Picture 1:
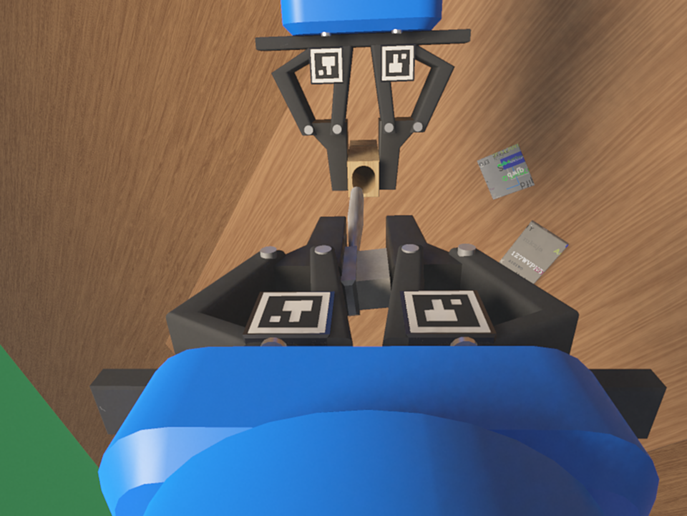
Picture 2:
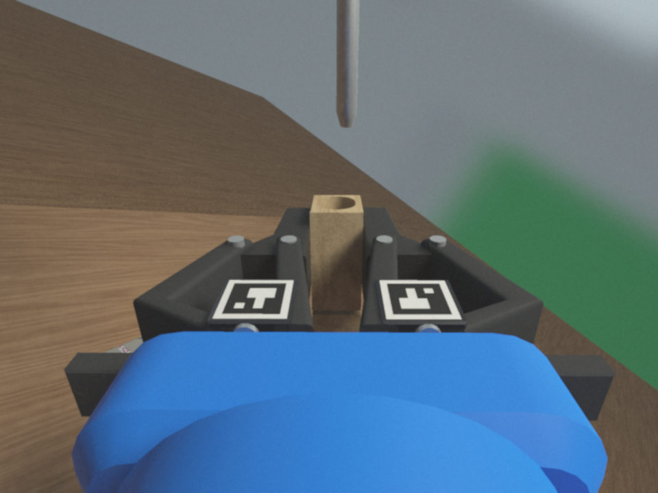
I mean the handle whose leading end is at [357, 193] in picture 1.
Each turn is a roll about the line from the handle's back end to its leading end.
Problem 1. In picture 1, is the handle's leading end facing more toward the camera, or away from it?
away
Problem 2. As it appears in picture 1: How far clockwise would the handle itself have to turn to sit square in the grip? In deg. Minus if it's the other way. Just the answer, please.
6
